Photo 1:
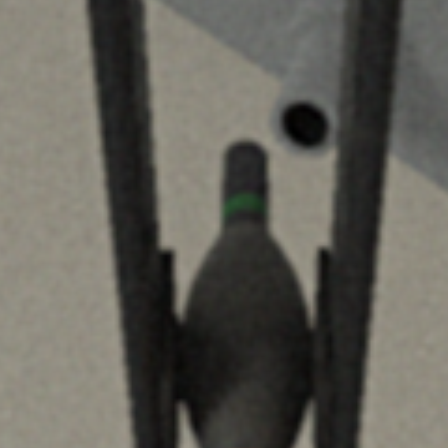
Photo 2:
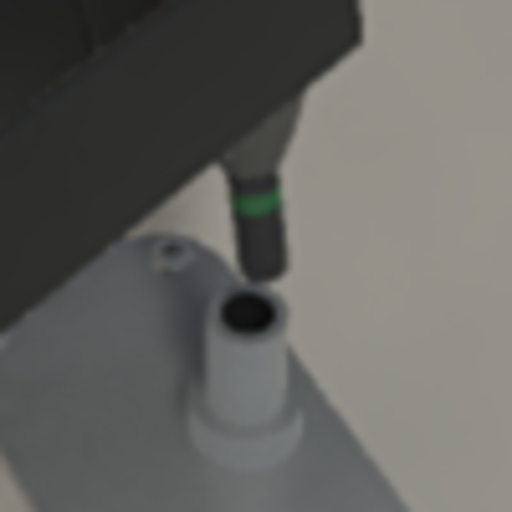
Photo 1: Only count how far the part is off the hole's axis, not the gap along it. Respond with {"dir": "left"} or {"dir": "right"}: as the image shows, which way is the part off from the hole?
{"dir": "left"}

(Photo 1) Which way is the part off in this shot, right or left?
It's off to the left.

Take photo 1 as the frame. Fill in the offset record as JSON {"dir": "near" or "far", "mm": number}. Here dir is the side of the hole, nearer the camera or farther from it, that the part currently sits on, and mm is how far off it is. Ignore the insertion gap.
{"dir": "near", "mm": 1.7}

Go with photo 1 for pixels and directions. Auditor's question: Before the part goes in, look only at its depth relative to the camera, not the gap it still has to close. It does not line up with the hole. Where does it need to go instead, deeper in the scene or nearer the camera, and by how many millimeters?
Deeper in the scene, 1.7 mm

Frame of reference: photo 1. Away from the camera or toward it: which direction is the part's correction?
Away from the camera.

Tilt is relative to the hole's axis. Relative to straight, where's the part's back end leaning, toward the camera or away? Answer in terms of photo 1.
It's leaning away from the camera.

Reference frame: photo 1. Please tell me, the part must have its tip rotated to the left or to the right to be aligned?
To the right.

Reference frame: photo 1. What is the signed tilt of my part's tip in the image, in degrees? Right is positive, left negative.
-18°

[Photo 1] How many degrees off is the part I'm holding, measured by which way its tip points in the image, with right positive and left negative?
-18°
